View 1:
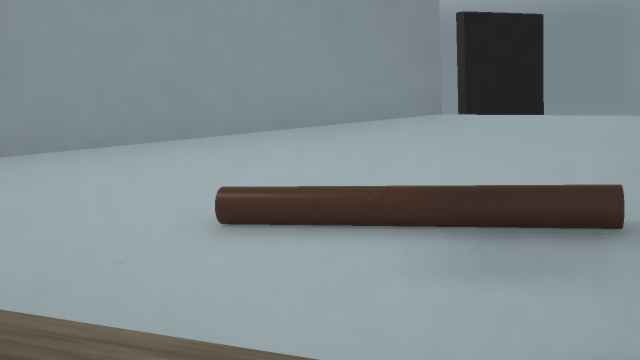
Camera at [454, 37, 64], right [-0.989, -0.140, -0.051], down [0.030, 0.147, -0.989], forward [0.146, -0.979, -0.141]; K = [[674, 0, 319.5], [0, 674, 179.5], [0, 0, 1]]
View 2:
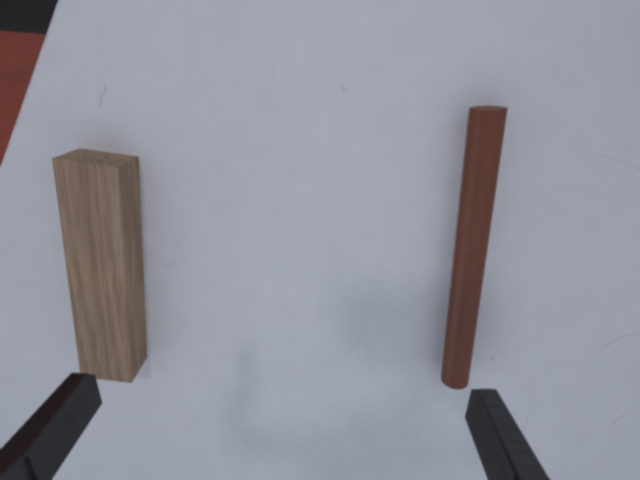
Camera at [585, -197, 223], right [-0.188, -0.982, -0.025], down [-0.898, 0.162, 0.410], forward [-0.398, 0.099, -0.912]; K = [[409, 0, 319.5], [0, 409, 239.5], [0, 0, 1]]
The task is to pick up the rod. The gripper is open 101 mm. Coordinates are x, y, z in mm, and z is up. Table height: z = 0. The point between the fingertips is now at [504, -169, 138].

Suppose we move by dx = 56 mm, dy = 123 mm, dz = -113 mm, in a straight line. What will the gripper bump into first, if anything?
Nothing

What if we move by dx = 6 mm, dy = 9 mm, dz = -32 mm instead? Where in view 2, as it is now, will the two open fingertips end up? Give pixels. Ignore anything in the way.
[115, 309] and [410, 320]

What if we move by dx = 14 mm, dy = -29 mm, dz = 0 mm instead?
[181, 332] and [580, 347]
